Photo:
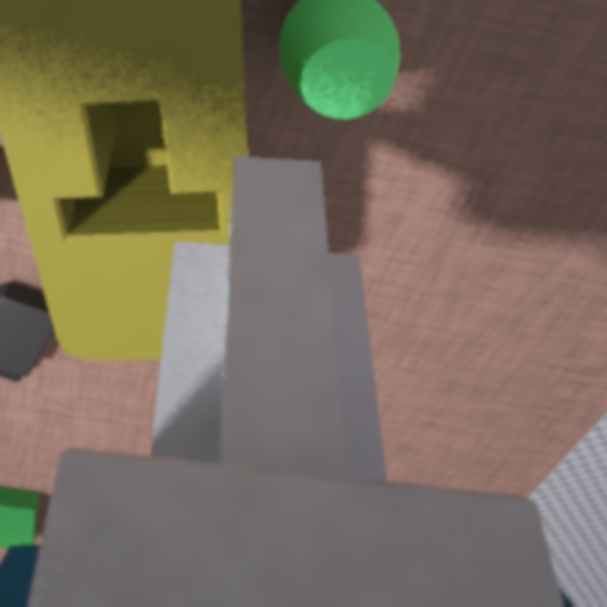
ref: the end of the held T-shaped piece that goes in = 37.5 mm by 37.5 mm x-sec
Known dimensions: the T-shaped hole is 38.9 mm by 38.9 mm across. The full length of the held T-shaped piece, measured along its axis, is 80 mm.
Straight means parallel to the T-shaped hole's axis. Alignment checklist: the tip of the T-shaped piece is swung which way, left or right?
right
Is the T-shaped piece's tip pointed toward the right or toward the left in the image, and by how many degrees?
Toward the right, 3°
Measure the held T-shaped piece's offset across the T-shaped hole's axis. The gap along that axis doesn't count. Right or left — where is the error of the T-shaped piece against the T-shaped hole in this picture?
Right
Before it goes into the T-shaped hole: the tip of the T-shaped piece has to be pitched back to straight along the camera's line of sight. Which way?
Away from the lens
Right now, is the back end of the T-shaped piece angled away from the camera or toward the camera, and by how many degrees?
Away from the camera, 10 degrees
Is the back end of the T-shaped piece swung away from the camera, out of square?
Yes
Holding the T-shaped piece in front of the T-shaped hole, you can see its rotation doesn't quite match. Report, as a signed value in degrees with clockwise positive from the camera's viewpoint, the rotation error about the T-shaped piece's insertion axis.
+5 degrees
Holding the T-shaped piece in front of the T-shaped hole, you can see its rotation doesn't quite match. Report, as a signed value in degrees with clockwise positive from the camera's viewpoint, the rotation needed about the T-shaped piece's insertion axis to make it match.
-5 degrees
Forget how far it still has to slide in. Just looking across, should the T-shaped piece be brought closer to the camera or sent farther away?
farther away
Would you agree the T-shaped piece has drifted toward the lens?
Yes
